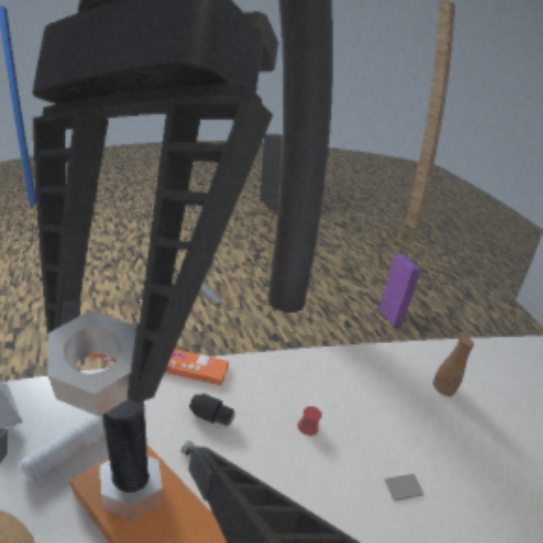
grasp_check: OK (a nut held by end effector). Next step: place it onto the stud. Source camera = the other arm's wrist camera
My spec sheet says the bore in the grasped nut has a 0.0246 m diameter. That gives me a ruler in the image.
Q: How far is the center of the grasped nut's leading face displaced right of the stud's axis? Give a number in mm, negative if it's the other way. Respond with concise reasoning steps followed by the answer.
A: Leading end at x=96, y=374, stud at x=122, y=403
Gap along the axis ≈ 27.4 mm
Pushed straight on, it lands at x=102, y=414
Its miss has a component of 20.5 px left
Scale that way ≈ 1.93 px/mm
Offset = 20.5 / 1.93 = 10.6 mm
Answer: -10.6

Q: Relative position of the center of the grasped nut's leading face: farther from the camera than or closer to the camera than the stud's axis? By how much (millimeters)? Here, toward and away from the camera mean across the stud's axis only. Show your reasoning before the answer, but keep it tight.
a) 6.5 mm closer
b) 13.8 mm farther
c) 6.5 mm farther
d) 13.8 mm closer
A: Leading end at x=96, y=374, stud at x=122, y=403
Gap along the axis ≈ 27.4 mm
Pushed straight on, it lands at x=102, y=414
Its miss has a component of 9.0 px closer to the camera
Scale that way ≈ 1.39 px/mm
Offset = 9.0 / 1.39 = 6.5 mm
Answer: a

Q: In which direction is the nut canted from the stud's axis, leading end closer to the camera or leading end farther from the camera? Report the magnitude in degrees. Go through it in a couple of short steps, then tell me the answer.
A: Leading end at x=96, y=374
20 mm back along its center line: x=92, y=349
If it were straight, that would be at x=91, y=340
The difference has a component of 7.6 px closer to the camera
At about 1.39 px/mm, that's 7.6 / 1.39 = 5.5 mm
Its top leans asin(5.5 / 20) = 16° that way, so its leading end points farther from the camera
Answer: farther, 16°
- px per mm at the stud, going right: 1.9
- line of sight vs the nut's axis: 33°
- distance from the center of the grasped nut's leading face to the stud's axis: 12.4 mm
